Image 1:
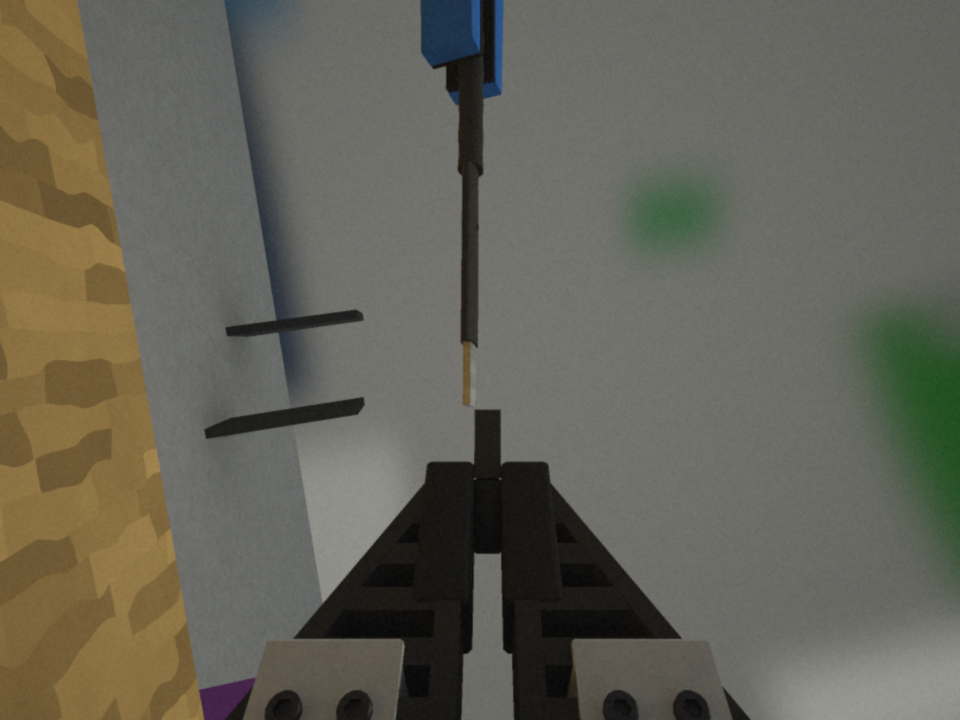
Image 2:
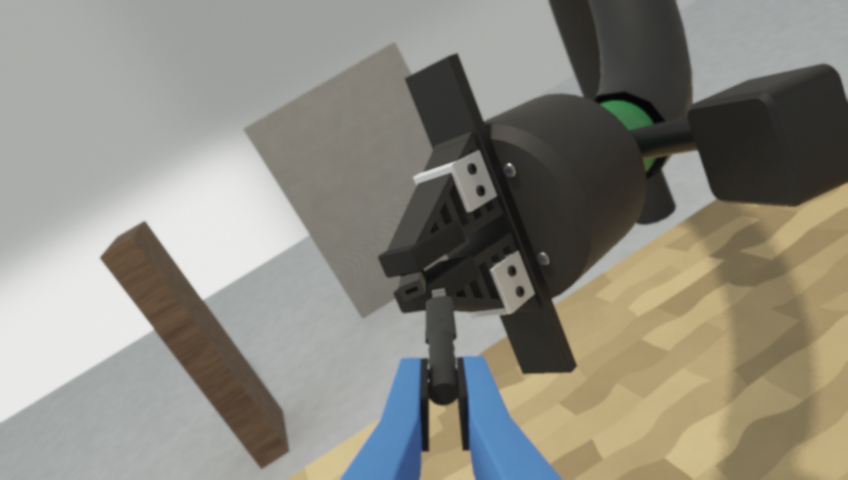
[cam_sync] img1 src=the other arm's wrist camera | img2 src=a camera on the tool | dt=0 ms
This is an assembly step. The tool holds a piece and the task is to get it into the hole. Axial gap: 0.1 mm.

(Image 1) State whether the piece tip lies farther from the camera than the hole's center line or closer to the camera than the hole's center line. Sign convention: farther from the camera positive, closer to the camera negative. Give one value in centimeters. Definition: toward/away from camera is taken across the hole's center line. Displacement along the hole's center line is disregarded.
-0.7
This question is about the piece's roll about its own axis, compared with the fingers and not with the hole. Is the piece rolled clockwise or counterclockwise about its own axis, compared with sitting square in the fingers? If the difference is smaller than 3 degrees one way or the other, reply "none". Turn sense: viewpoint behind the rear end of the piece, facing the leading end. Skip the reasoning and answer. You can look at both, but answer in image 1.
Counterclockwise
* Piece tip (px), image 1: [469, 405]
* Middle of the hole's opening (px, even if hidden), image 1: [487, 411]
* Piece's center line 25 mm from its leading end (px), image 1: [469, 264]
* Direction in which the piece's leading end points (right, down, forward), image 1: [0.00, 0.98, -0.20]
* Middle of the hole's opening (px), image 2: [411, 290]
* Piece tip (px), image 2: [438, 291]
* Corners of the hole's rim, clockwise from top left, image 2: [404, 290], [416, 285], [418, 290], [406, 295]
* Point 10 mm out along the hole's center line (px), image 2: [410, 299]
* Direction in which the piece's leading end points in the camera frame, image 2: [0.02, -0.19, 0.98]
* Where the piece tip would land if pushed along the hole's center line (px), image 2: [438, 291]
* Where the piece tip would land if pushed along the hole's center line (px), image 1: [469, 406]
